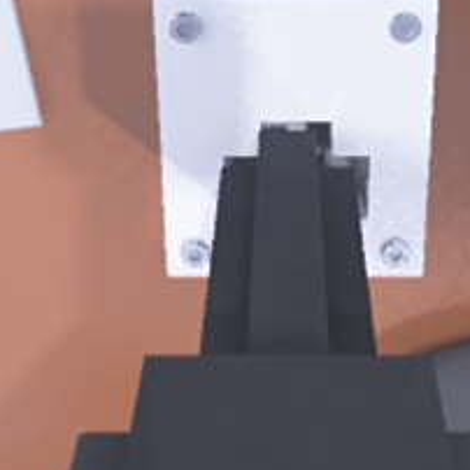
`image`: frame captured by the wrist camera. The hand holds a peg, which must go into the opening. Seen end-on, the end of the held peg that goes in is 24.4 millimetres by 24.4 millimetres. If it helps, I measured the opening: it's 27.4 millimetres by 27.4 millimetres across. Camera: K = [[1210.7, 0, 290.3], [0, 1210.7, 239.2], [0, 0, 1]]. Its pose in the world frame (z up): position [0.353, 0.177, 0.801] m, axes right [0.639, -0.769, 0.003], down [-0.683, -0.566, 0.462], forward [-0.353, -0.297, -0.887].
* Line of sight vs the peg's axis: 25°
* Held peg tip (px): (287, 191)
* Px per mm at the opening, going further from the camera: 4.8
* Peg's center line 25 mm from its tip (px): (287, 255)
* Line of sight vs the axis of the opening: 25°
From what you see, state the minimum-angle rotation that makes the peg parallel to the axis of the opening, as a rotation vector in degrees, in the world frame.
[0, 0, 0]
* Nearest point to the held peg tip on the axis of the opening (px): (296, 199)
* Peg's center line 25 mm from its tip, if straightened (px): (287, 255)
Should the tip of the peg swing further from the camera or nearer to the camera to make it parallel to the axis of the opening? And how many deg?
0°
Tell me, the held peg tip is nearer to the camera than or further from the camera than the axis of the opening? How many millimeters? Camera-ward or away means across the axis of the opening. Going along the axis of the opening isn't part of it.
Nearer, 2 mm
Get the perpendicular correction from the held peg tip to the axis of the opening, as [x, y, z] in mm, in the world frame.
[-0.1, -2.3, 0.0]
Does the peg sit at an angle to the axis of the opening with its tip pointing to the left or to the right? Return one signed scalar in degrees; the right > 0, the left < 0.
0
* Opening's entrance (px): (296, 188)
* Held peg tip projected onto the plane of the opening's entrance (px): (287, 181)
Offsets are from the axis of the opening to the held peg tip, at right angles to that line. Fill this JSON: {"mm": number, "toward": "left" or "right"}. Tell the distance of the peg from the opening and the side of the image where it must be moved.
{"mm": 2, "toward": "right"}
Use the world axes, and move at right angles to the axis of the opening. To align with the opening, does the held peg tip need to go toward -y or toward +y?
-y
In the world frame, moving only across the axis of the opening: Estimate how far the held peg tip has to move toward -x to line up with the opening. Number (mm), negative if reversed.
0
